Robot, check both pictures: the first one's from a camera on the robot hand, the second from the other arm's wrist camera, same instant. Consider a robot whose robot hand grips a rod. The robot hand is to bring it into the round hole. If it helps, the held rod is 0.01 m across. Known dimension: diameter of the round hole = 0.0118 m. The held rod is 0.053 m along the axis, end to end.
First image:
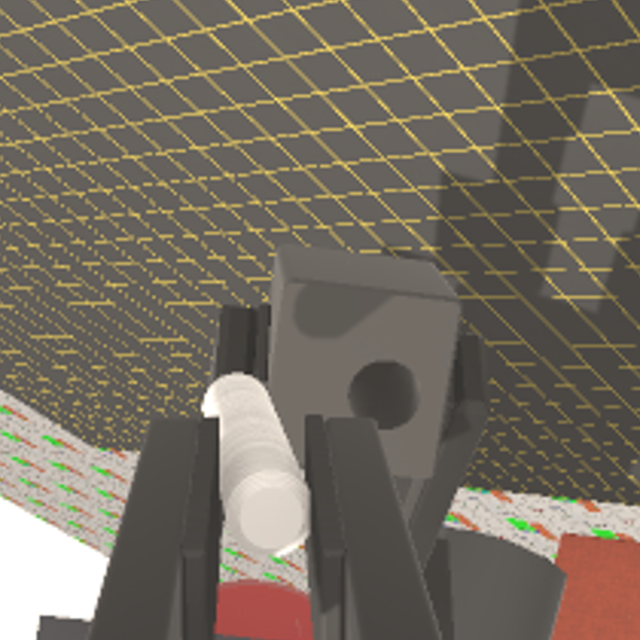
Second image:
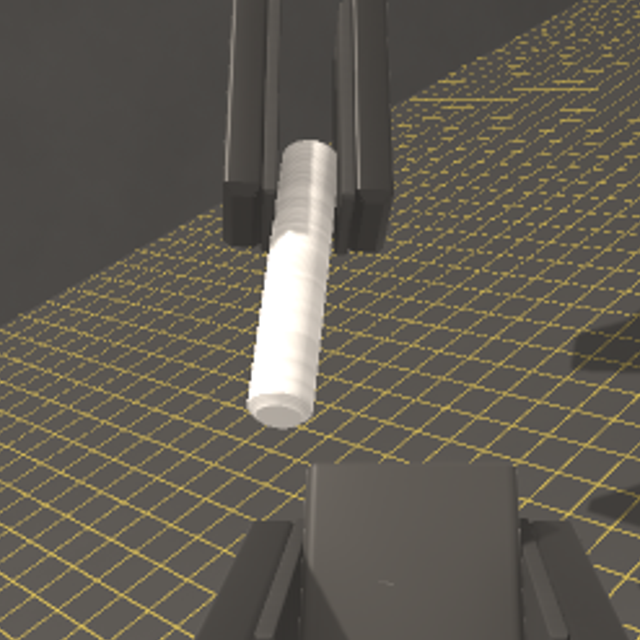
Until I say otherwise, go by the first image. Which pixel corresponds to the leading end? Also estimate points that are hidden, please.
(235, 403)

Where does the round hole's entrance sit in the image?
(384, 395)

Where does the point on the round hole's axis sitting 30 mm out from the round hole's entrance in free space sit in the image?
(411, 464)

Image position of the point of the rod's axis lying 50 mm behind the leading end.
(269, 509)

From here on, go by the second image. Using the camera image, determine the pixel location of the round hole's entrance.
(439, 494)

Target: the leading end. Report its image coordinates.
(279, 417)

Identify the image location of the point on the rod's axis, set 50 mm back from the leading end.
(310, 166)

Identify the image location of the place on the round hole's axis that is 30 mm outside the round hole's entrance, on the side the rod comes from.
(437, 315)

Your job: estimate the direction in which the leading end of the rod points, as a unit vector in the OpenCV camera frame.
[-0.05, 0.86, -0.52]

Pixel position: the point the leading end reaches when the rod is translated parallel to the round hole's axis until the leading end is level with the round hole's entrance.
(274, 493)

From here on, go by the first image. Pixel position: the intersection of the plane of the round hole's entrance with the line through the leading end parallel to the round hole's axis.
(234, 379)

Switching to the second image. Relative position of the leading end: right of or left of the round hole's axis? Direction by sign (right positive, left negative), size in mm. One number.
-24.2

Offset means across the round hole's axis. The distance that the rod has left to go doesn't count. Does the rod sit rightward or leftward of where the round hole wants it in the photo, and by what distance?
Leftward, 24.2 mm

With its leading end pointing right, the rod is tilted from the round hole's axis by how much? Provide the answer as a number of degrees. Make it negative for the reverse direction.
-3

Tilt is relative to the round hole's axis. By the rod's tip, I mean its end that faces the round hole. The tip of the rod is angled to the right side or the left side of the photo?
It is angled to the left side.

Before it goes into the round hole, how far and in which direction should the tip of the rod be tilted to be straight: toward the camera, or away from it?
5° away from the camera

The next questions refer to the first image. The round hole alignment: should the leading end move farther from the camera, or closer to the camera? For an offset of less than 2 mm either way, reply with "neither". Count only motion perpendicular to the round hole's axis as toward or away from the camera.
farther

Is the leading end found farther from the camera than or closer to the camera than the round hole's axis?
closer
